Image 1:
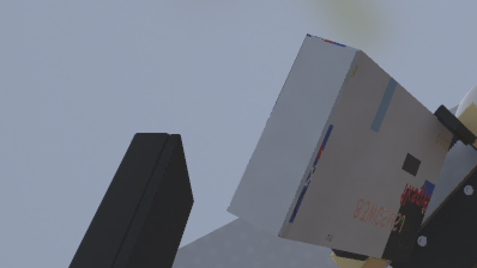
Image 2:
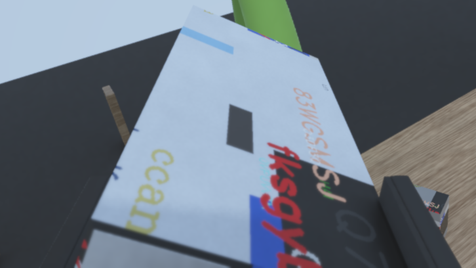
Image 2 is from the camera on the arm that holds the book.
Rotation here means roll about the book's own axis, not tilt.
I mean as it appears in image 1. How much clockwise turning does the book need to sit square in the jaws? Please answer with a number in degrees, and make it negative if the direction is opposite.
24
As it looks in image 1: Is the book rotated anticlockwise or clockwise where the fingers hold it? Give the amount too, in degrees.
anticlockwise, 24 degrees
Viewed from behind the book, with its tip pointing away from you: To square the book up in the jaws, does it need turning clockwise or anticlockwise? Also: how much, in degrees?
anticlockwise, 24 degrees
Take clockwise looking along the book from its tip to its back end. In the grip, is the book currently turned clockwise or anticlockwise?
anticlockwise
